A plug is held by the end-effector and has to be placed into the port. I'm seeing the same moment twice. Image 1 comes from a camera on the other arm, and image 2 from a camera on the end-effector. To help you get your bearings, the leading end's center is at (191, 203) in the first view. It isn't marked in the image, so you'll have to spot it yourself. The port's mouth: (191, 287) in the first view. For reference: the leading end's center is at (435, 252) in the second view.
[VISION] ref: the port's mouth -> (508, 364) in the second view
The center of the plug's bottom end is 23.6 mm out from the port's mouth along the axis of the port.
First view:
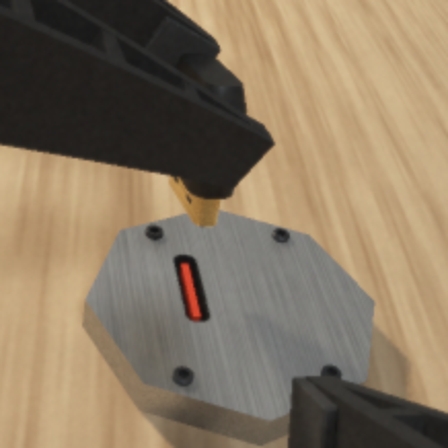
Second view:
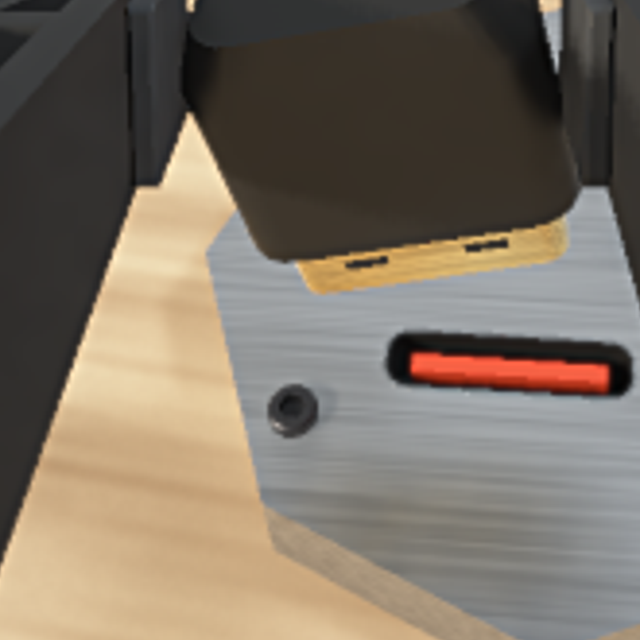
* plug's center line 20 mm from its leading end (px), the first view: (202, 131)
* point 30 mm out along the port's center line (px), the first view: (209, 198)
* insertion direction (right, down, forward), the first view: [-0.06, 0.71, 0.70]
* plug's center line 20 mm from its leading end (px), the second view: (386, 118)
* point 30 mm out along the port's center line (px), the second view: (502, 194)
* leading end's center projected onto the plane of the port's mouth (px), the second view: (446, 381)
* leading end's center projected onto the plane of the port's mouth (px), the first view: (178, 270)
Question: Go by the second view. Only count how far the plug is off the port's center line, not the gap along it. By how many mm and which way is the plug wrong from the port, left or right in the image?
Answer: 6.9 mm left
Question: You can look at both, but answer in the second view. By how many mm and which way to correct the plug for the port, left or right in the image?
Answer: 6.9 mm right
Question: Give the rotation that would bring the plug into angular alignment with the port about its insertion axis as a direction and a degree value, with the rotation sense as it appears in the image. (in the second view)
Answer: clockwise 6 deg
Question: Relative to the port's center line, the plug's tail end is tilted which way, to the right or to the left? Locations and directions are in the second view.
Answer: left
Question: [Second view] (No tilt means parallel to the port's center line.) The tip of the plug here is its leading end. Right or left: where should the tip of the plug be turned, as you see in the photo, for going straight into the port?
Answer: left
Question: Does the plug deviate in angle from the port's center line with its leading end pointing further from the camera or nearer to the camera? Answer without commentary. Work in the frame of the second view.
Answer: nearer
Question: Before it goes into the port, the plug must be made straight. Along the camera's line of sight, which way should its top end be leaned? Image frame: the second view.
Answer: Toward the camera
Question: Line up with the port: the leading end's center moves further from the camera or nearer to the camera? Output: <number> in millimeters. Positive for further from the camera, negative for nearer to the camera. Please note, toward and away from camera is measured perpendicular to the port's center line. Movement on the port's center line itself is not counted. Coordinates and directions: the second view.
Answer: 1.7
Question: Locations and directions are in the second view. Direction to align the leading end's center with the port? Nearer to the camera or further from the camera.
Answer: further
